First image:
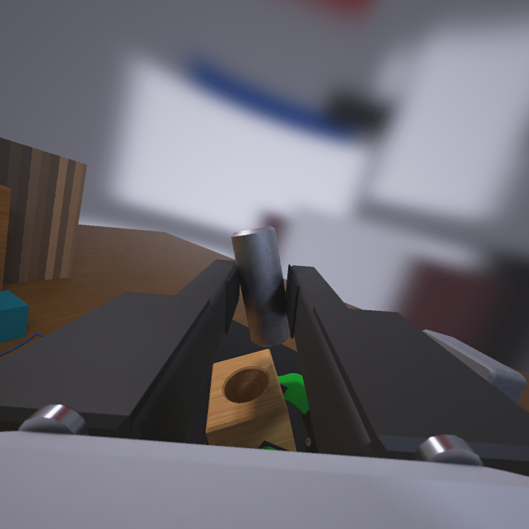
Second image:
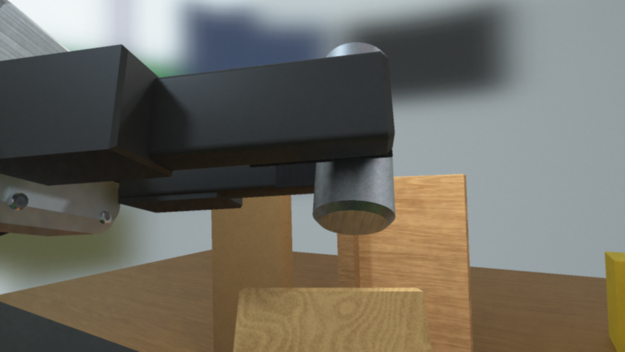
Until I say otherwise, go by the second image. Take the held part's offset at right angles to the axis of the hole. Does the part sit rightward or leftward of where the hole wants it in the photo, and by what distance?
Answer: Rightward, 9 mm
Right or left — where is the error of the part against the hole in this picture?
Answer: Right
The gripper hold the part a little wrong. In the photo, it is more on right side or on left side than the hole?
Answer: Right side
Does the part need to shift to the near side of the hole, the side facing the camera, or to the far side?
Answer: far
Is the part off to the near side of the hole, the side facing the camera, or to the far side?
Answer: near
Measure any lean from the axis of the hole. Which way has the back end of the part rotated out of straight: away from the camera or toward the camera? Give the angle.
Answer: Toward the camera, 2°
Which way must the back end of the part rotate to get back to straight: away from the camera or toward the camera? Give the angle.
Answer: Away from the camera, 2°
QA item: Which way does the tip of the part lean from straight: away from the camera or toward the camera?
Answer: The tip leans 2° away from the camera.
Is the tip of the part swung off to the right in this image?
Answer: No.
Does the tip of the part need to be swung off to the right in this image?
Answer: Yes.
